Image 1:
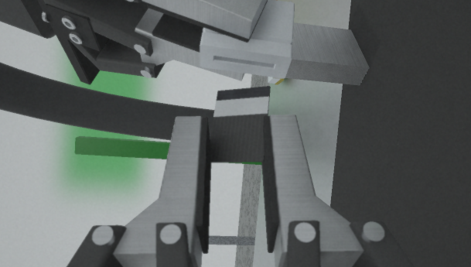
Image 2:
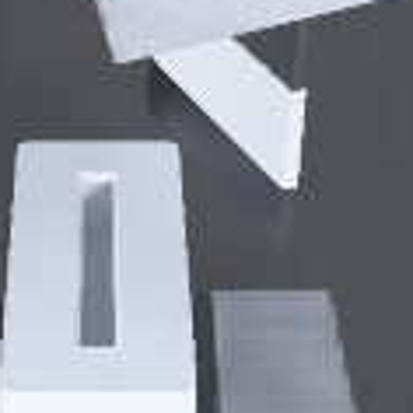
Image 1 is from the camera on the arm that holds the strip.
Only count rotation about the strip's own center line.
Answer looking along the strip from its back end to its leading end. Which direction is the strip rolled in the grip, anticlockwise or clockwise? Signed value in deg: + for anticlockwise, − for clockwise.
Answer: 18
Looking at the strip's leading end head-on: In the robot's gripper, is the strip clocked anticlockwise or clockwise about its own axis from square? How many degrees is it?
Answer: 18 deg clockwise
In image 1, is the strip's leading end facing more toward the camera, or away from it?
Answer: away
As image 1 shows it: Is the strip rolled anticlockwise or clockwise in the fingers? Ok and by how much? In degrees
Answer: 18 deg anticlockwise
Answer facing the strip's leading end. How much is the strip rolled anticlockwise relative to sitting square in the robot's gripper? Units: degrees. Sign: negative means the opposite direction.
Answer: -18
